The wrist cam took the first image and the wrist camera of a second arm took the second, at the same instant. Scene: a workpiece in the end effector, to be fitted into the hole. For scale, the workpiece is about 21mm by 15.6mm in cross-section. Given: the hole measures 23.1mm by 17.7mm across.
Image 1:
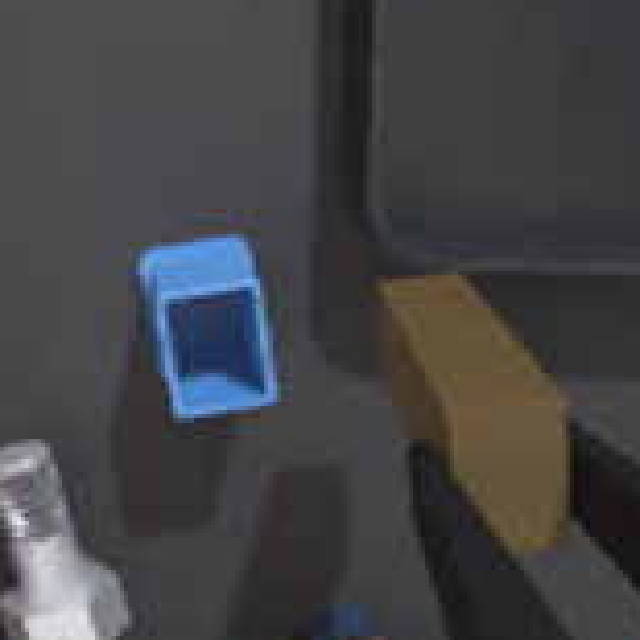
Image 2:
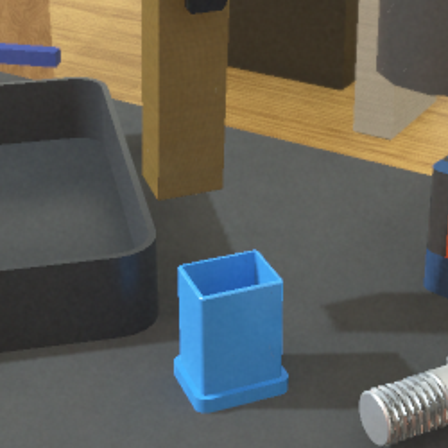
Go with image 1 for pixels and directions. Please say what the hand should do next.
Swing the workpiece's rear end 6° to the right, pivoting on its tip. Move the workpiece 38 mm to the left and 7 mm toward the bottom of the picture. Then guide it straight in.
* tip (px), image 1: [422, 330]
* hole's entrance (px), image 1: [216, 350]
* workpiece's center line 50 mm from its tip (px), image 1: [475, 421]
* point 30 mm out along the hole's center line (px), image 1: [233, 397]
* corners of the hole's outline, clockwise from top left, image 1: [161, 301], [253, 285], [269, 398], [181, 413]
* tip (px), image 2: [182, 182]
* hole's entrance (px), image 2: [229, 273]
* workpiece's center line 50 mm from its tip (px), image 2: [184, 35]
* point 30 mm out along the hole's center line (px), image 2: [229, 179]
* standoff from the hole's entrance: 12 mm
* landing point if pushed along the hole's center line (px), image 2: [183, 215]
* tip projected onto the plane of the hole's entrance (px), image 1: [407, 316]
